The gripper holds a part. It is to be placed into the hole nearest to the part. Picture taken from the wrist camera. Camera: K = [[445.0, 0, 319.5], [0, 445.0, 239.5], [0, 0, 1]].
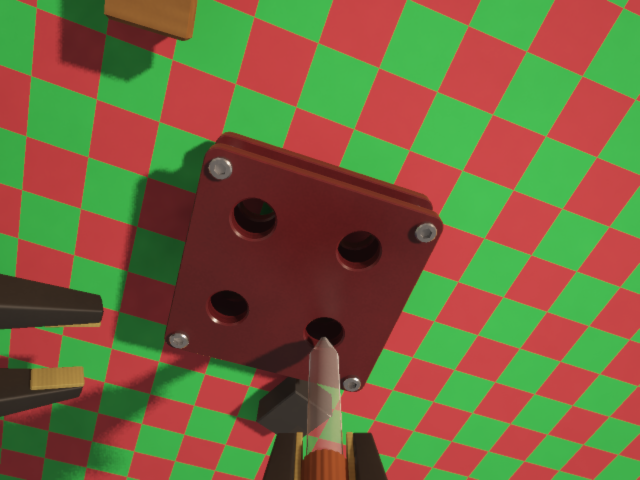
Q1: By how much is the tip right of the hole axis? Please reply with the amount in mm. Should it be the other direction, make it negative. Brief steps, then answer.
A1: Tip at [323, 339], hole at [323, 334]
Gap along the axis ≈ 1.0 mm
Pushed straight in, it lands at [323, 338]
Its miss has a component of 0.3 px left
Scale that way ≈ 2.85 px/mm
Offset = 0.3 / 2.85 = 0.1 mm
Answer: -0.1

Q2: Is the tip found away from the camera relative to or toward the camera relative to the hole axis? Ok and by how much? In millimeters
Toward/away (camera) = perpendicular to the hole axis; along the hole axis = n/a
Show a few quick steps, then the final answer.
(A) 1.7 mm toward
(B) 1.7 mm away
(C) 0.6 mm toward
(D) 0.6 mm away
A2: Tip at [323, 339], hole at [323, 334]
Gap along the axis ≈ 1.0 mm
Pushed straight in, it lands at [323, 338]
Its miss has a component of 3.8 px away from the camera
Scale that way ≈ 2.27 px/mm
Offset = 3.8 / 2.27 = 1.7 mm
Answer: B
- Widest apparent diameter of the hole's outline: 39 px
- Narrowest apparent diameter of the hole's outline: 31 px
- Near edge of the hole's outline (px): [323, 318]
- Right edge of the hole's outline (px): [343, 334]
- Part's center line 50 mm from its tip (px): [324, 469]
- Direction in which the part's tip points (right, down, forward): [0.00, -0.45, 0.89]
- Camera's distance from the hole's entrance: 15.9 cm
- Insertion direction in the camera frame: [0.00, -0.45, 0.89]
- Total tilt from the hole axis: 0 deg
